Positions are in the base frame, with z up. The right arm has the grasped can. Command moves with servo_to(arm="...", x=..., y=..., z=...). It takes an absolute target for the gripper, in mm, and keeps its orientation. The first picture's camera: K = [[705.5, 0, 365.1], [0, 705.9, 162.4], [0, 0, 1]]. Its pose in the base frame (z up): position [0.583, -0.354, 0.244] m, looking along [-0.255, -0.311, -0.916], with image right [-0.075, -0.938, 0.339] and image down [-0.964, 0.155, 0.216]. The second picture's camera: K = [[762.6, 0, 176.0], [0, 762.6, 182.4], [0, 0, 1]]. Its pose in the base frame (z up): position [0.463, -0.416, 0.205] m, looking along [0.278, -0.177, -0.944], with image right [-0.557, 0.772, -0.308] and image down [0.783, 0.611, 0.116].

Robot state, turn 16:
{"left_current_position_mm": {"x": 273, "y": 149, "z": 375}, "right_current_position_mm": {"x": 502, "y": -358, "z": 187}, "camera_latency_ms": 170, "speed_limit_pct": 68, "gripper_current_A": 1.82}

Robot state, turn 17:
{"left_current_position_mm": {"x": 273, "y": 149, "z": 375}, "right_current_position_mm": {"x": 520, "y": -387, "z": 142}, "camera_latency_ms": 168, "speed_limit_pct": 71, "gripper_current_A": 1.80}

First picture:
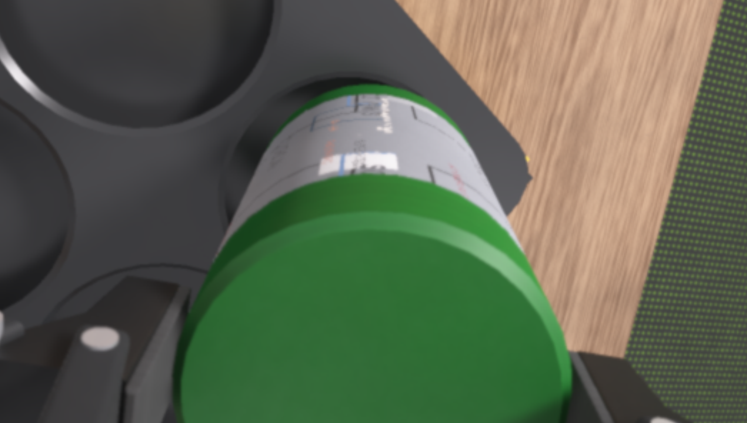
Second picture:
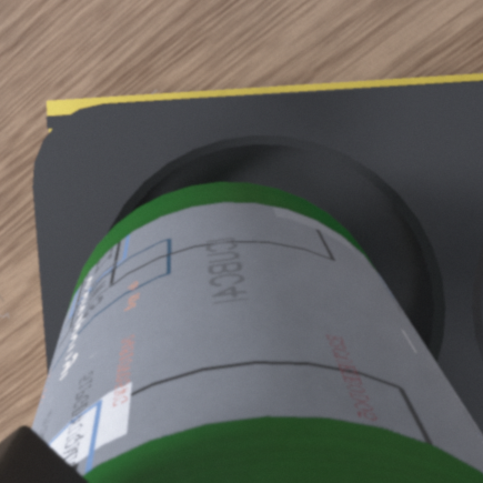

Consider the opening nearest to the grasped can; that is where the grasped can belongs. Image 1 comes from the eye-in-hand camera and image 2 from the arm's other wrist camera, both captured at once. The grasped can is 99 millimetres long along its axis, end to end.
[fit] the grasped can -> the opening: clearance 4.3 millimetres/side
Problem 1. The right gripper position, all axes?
{"x": 520, "y": -387, "z": 142}
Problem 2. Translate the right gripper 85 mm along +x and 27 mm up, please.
servo_to(arm="right", x=605, y=-387, z=169)
